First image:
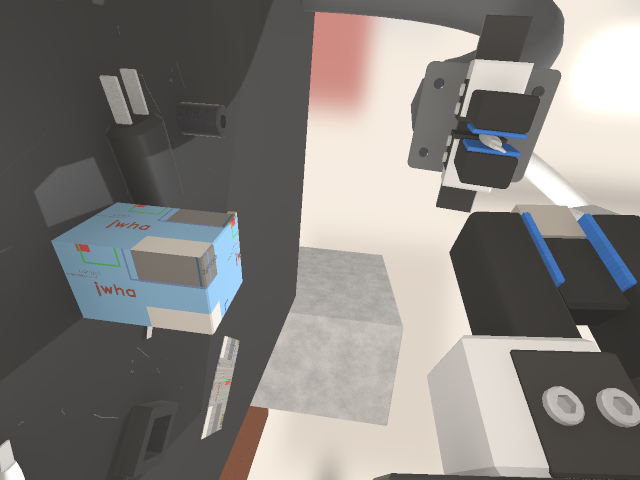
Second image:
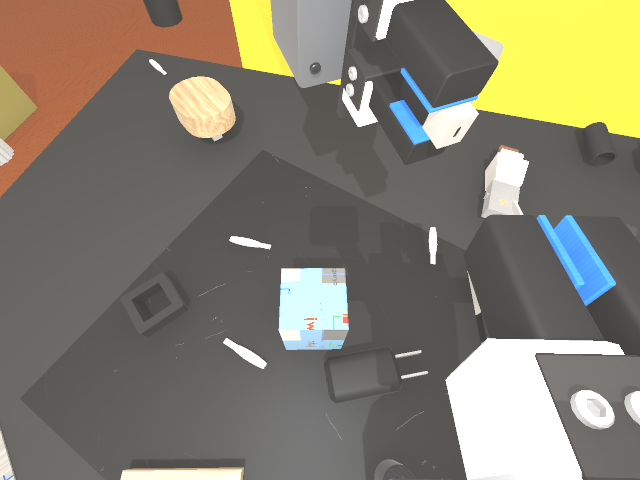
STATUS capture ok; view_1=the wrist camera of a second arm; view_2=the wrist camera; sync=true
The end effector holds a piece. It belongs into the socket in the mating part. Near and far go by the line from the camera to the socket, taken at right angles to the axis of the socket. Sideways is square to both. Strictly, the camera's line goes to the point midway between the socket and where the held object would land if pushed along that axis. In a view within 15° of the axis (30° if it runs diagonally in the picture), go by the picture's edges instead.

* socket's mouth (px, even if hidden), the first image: (531, 217)
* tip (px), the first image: (500, 149)
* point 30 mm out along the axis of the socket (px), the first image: (495, 149)
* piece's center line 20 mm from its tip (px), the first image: (489, 139)
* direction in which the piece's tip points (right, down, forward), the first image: [-0.29, 0.43, -0.86]
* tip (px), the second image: (513, 204)
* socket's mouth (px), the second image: (456, 132)
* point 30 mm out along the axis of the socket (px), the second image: (511, 208)
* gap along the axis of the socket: 29.7 mm
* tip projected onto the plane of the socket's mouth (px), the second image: (458, 129)
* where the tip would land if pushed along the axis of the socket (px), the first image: (536, 217)

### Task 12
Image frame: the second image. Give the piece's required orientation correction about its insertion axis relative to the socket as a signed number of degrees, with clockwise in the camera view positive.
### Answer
19°

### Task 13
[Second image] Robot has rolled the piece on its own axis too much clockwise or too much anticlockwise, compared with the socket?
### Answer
anticlockwise

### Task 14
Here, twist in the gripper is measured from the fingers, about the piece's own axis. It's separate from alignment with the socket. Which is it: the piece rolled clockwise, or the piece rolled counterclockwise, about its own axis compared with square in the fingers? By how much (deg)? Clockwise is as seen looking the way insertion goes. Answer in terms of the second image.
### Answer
19° counterclockwise

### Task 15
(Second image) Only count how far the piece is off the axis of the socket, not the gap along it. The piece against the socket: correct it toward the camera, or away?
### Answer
away

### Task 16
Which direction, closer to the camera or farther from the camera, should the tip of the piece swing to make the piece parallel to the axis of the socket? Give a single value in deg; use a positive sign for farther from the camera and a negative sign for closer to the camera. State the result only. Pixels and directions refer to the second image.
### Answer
-28

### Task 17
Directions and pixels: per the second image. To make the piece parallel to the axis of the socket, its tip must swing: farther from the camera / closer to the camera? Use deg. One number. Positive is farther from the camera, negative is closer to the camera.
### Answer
-28
